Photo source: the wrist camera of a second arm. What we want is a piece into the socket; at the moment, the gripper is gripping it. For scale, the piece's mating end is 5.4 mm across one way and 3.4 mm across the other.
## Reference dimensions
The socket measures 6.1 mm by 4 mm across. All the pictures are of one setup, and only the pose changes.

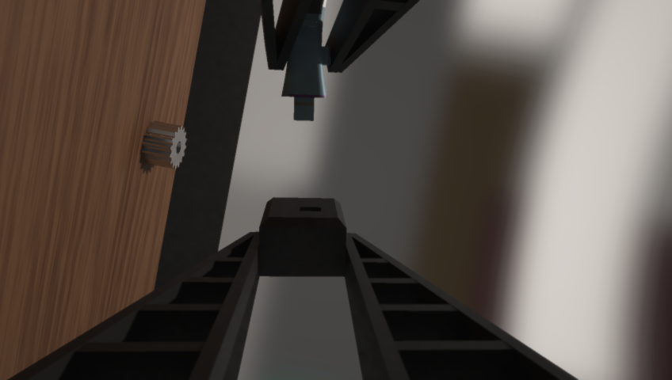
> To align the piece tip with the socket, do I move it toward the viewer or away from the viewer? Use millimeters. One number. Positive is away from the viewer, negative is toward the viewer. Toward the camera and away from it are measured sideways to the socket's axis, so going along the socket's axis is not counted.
-1.5
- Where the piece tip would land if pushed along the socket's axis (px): (302, 207)
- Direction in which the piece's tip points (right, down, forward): [-0.03, 0.98, 0.20]

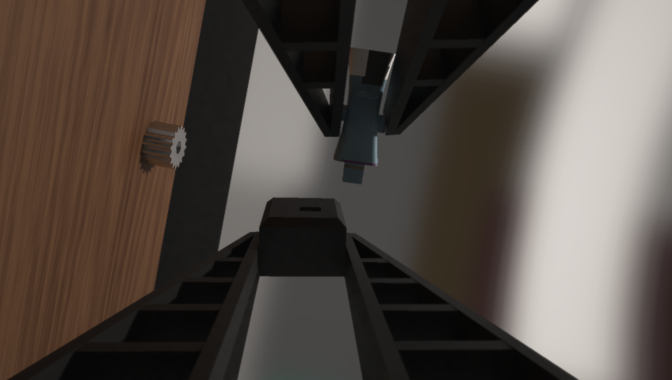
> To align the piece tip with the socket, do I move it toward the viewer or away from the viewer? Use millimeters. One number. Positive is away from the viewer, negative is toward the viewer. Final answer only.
-0.6
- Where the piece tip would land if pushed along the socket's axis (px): (350, 209)
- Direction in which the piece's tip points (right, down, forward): [-0.14, 0.96, 0.24]

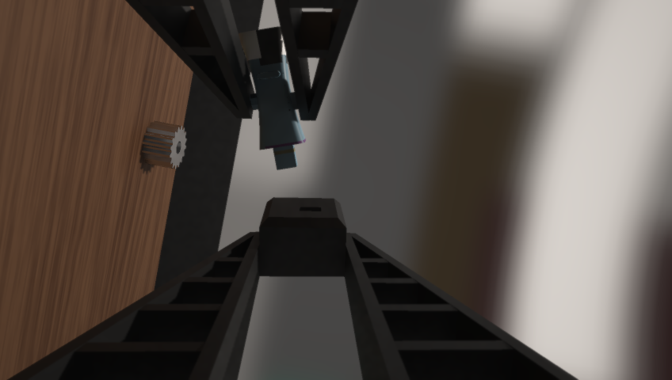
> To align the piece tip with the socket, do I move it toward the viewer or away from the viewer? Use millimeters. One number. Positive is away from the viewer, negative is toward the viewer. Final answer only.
2.3
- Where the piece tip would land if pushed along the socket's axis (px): (287, 211)
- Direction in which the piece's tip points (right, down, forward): [0.16, 0.97, 0.18]

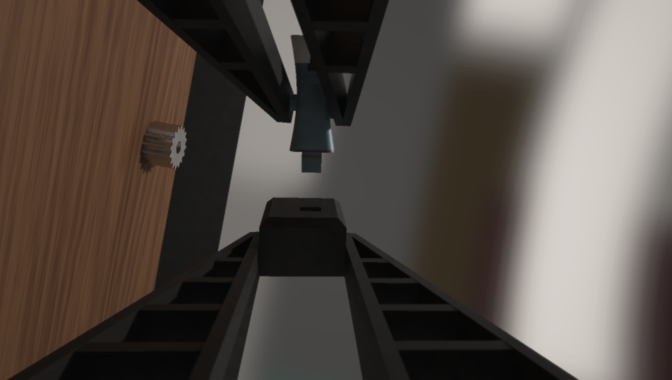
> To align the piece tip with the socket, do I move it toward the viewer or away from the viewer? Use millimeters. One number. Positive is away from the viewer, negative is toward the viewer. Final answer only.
0.2
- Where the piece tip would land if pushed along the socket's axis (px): (310, 209)
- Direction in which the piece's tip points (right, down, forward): [-0.03, 0.97, 0.24]

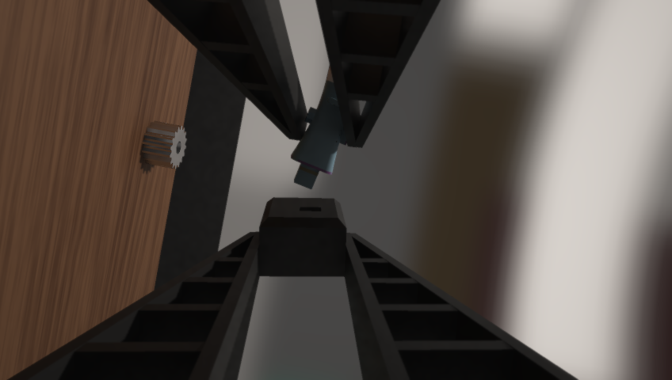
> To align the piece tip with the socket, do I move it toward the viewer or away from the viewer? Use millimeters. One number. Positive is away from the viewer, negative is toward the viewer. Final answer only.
-0.2
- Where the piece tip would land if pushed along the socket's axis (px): (302, 208)
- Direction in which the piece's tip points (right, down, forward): [-0.39, 0.91, 0.16]

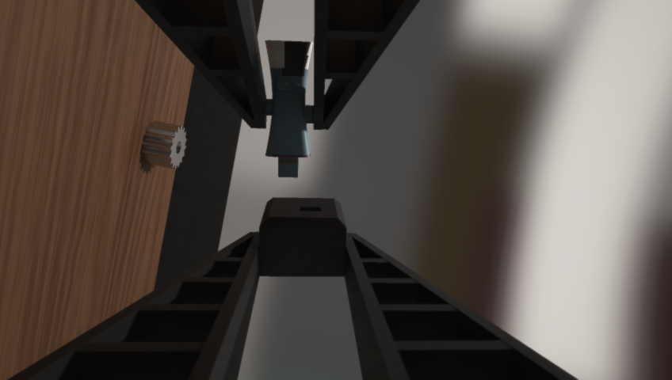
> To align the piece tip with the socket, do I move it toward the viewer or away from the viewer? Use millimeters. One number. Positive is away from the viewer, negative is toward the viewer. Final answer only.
0.1
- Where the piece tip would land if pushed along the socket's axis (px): (288, 208)
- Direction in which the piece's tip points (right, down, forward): [-0.03, 0.97, 0.24]

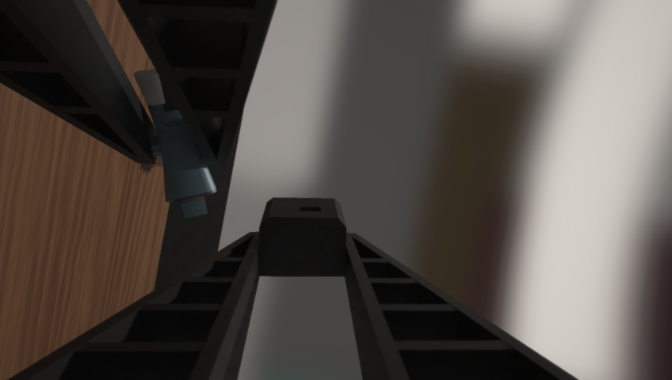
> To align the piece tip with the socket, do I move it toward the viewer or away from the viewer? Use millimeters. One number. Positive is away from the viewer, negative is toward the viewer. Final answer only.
9.6
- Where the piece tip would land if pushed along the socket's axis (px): (195, 221)
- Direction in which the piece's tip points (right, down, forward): [0.09, 0.92, 0.38]

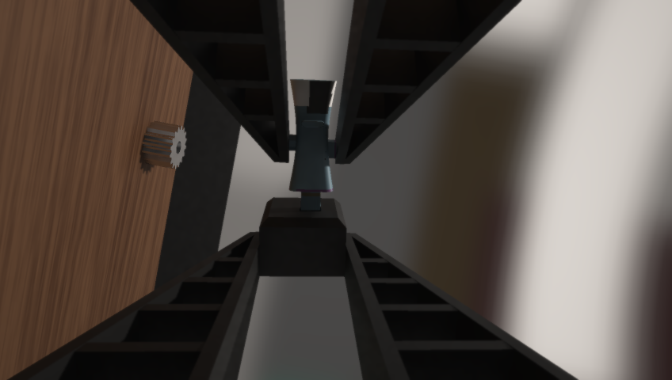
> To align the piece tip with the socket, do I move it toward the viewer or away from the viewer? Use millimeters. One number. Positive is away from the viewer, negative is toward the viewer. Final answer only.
0.0
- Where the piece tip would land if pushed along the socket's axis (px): (310, 209)
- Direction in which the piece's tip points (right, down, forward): [-0.03, 0.97, 0.24]
